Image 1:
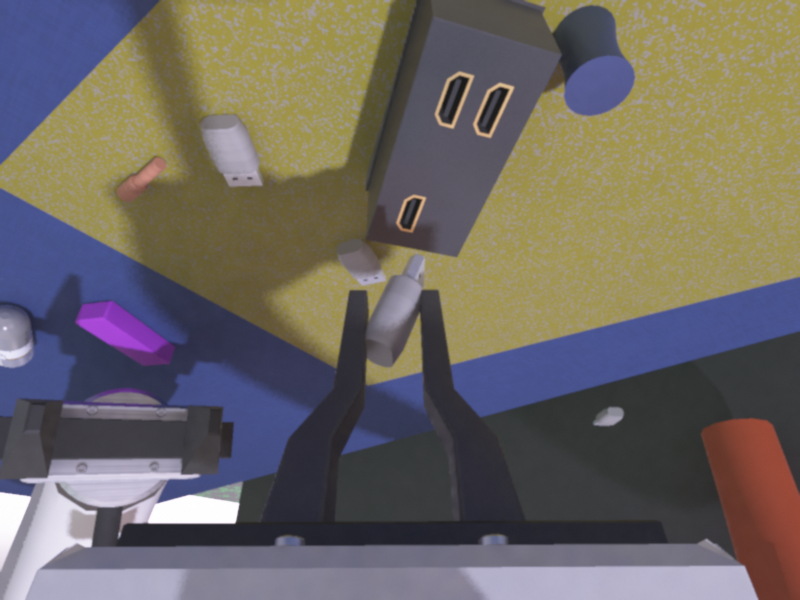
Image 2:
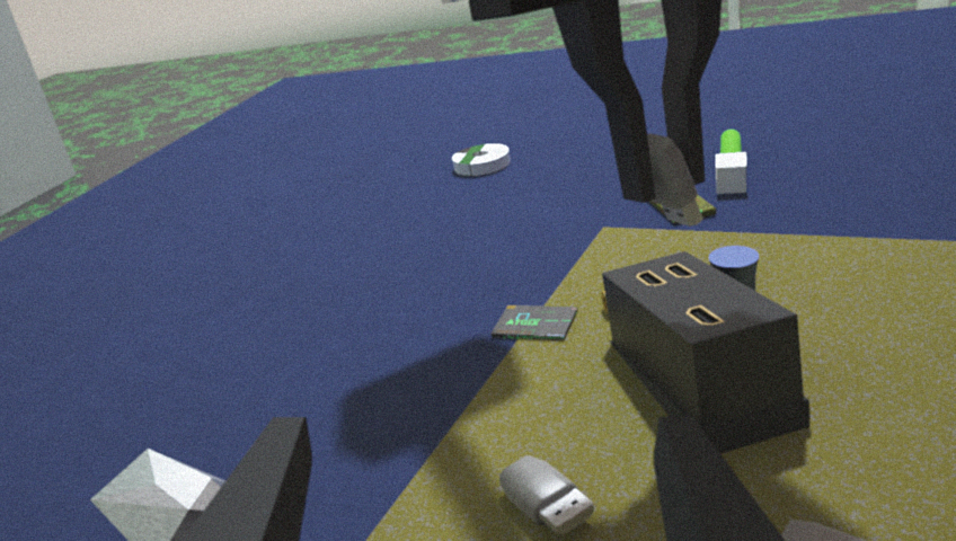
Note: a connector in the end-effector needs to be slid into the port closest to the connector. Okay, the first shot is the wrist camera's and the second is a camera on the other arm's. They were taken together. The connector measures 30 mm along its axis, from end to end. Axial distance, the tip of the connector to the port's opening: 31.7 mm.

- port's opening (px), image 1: (409, 213)
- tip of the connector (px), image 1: (417, 268)
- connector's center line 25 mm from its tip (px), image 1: (385, 338)
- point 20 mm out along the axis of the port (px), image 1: (410, 255)
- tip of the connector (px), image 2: (683, 218)
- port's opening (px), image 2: (702, 315)
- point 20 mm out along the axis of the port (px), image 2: (696, 258)
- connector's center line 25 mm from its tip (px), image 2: (656, 156)
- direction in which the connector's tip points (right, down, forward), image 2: [0.45, 0.73, 0.52]
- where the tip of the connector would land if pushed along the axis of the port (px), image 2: (693, 309)
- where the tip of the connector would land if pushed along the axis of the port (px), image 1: (414, 199)

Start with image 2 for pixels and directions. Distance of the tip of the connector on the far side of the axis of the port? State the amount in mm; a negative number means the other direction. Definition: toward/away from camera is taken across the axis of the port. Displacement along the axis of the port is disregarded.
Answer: 5.7

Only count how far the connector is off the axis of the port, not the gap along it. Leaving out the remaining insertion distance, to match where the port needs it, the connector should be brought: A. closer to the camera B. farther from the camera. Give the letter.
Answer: A

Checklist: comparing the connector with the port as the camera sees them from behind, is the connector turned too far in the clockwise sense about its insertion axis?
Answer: No

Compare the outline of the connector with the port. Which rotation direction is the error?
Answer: Counterclockwise

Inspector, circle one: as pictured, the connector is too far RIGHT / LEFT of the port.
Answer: Left

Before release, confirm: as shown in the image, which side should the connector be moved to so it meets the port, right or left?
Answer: Right

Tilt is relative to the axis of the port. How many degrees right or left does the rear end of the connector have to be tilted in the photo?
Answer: 13° right.

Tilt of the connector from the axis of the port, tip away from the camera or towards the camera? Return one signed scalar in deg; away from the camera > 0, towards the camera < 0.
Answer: 19

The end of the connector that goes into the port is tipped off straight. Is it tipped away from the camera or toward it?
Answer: away

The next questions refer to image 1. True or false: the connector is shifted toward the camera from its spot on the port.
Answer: True

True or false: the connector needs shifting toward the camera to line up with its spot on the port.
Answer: False
